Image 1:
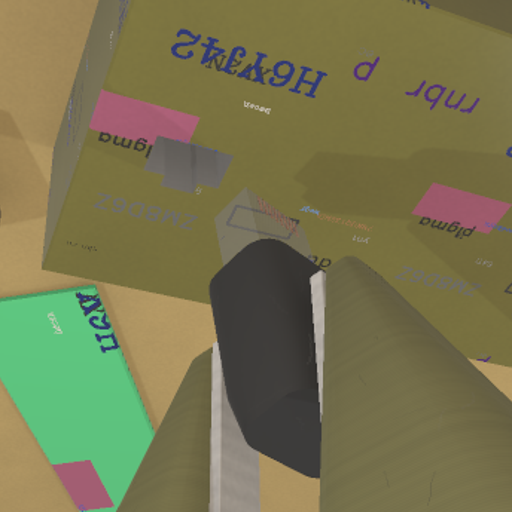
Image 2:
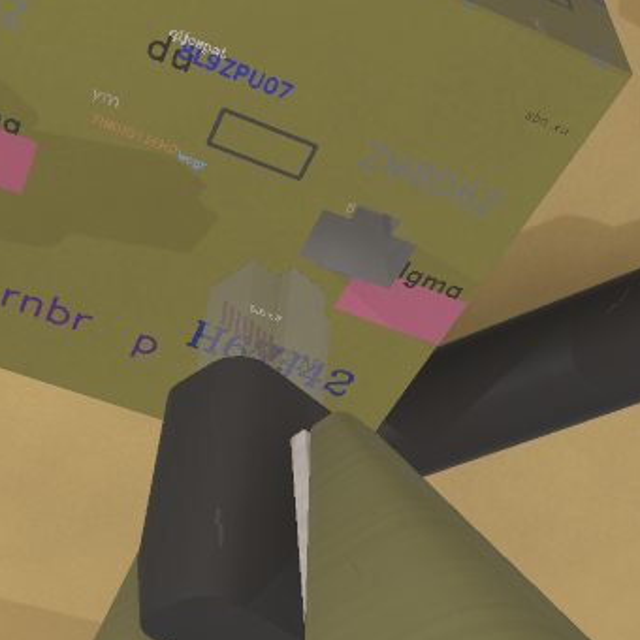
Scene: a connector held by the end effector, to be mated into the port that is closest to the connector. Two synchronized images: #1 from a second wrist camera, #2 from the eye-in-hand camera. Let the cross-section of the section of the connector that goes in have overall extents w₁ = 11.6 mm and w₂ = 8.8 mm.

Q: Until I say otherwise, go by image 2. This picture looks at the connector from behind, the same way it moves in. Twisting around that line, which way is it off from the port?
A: Clockwise.
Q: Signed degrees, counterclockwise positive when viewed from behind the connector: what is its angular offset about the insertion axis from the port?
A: -22
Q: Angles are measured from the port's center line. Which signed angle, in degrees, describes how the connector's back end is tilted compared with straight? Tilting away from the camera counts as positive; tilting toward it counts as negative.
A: +8°
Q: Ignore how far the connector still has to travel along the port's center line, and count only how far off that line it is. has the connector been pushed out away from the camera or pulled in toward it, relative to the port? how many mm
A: pulled in toward the camera, 2.3 mm
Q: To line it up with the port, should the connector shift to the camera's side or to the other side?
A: the other side
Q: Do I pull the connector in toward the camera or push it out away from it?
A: Push it out away from the camera, 2.3 mm.
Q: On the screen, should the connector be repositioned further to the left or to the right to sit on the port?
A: It should be repositioned further to the right.
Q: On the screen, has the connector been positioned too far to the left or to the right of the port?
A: It has been positioned too far to the left.
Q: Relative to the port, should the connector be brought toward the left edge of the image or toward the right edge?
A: It should be brought toward the right edge.
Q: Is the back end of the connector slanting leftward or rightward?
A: It slants leftward.
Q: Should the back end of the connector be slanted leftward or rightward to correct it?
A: It should be slanted rightward.
